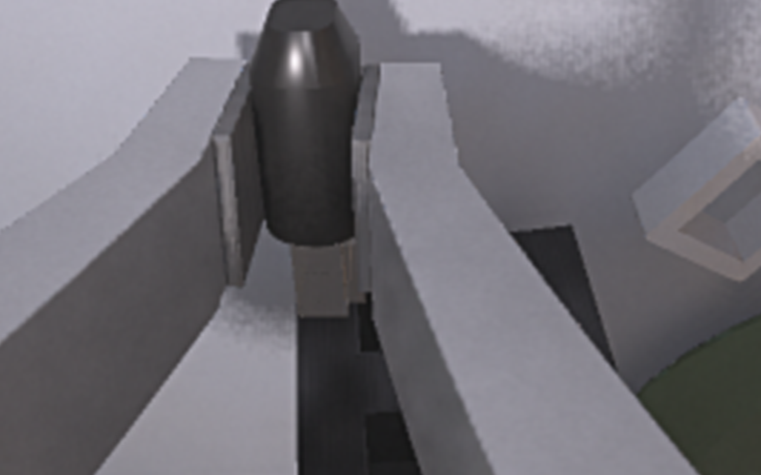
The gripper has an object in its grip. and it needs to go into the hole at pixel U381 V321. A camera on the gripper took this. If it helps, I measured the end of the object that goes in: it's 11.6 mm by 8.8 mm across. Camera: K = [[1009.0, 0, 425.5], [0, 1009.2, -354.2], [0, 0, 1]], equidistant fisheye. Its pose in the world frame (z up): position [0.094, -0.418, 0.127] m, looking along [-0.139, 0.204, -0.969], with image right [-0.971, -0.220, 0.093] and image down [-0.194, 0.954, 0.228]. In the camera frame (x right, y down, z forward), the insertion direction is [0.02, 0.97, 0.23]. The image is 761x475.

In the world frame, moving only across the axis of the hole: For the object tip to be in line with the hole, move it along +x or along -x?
-x
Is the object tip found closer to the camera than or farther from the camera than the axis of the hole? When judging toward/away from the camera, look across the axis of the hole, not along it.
closer
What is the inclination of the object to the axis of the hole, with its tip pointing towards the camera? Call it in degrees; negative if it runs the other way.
9
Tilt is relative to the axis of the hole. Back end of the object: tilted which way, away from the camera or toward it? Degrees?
Away from the camera, 9°
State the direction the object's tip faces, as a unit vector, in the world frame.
[-0.23, 0.96, 0.15]
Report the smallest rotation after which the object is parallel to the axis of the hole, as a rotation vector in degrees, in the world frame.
[-9, -2, 0]
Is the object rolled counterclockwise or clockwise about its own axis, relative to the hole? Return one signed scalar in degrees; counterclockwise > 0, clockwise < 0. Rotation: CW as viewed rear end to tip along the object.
-6
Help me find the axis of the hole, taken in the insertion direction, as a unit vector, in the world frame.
[-0.24, 0.97, 0.00]
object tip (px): (326,291)
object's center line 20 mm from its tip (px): (315,181)
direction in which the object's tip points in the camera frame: [0.03, 1.00, 0.08]
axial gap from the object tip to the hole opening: 13.3 mm
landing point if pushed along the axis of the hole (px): (333,344)
